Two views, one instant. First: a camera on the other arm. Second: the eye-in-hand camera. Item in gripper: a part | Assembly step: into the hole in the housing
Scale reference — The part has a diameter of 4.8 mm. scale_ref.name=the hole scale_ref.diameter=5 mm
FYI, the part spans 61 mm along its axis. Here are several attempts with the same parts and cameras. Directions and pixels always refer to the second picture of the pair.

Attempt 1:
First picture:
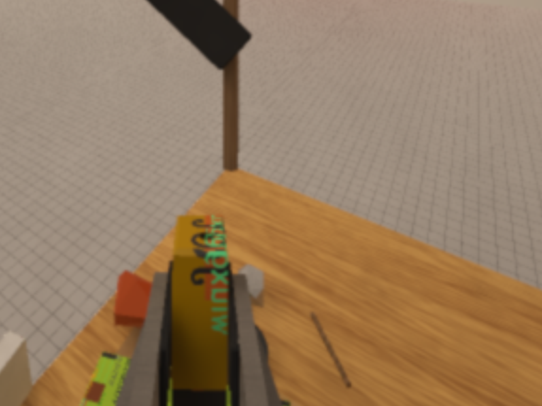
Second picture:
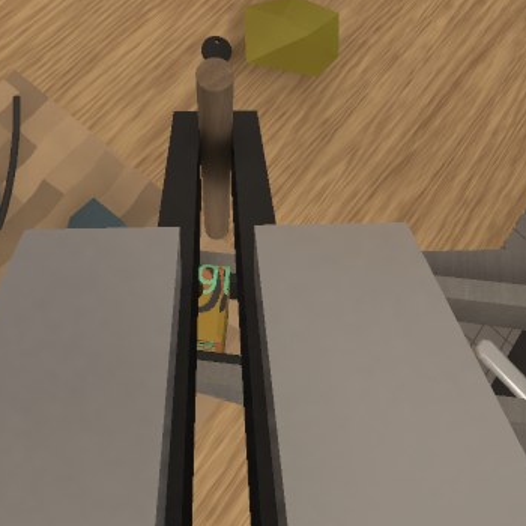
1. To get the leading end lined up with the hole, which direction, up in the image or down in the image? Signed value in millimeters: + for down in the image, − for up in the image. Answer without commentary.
6.4
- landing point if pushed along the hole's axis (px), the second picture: [217, 260]
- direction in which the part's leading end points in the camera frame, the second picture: [-0.02, 0.47, 0.88]

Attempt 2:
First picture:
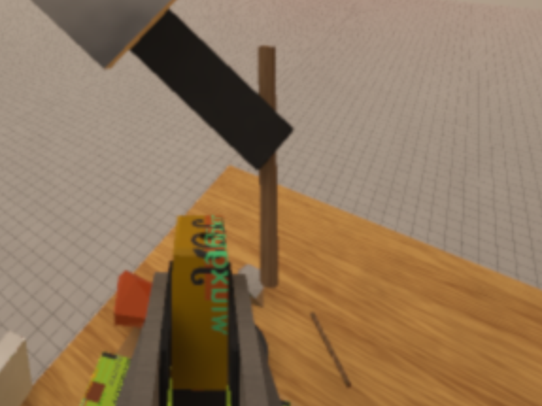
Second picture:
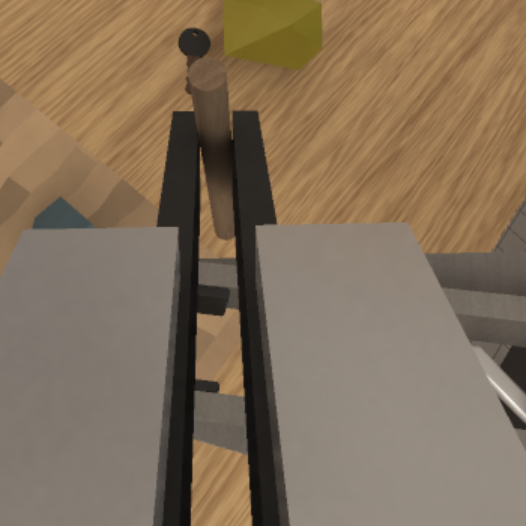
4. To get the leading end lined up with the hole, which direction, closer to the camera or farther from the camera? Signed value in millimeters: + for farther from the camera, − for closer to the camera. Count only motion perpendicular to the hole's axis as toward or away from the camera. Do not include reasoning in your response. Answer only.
-7.5
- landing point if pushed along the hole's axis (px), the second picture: [226, 228]
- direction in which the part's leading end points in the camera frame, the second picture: [0.03, 0.47, 0.88]

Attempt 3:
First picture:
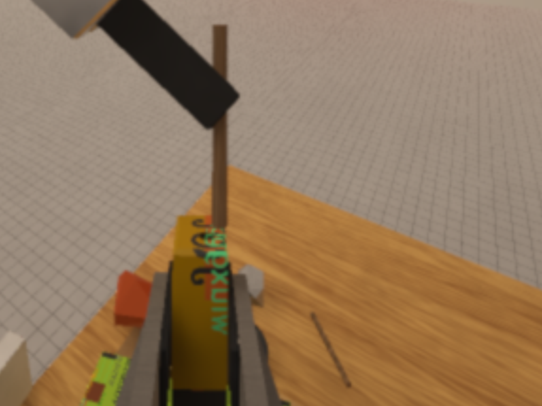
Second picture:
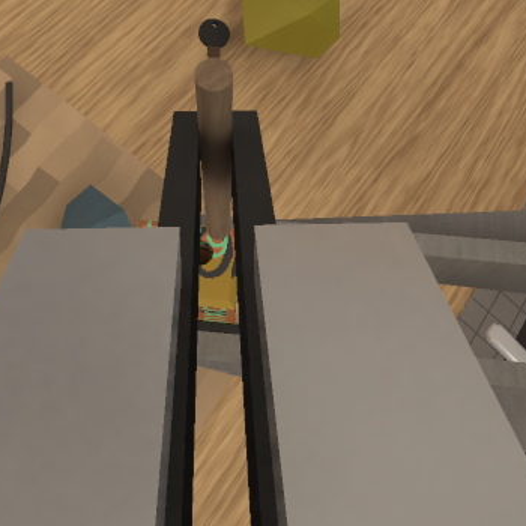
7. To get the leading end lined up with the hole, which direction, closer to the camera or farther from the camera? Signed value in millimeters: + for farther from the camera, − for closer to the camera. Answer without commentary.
-3.3
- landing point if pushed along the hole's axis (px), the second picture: [218, 235]
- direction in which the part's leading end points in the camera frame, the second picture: [-0.01, 0.47, 0.88]

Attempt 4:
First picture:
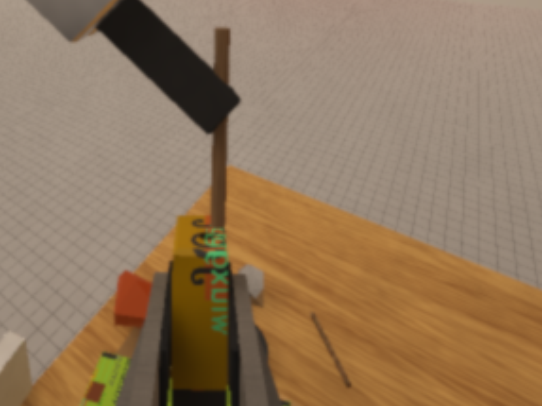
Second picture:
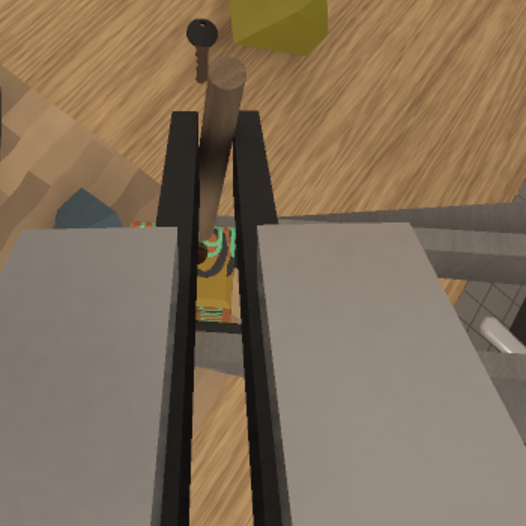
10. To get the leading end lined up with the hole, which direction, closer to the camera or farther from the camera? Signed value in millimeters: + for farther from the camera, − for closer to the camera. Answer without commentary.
-3.1
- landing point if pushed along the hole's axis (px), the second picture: [201, 236]
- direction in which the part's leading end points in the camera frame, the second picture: [-0.09, 0.47, 0.88]

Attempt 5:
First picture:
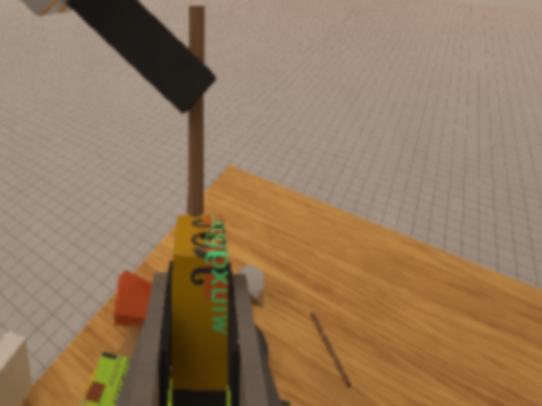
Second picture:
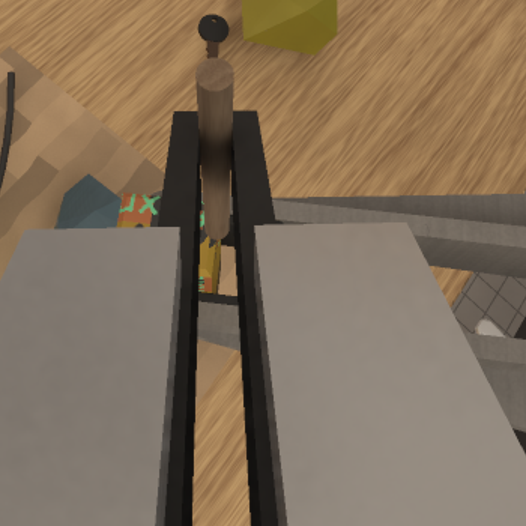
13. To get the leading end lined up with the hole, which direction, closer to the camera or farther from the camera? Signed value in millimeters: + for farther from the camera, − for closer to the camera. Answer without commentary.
5.2
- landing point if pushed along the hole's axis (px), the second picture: [217, 244]
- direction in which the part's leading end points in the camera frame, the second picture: [-0.02, 0.47, 0.88]
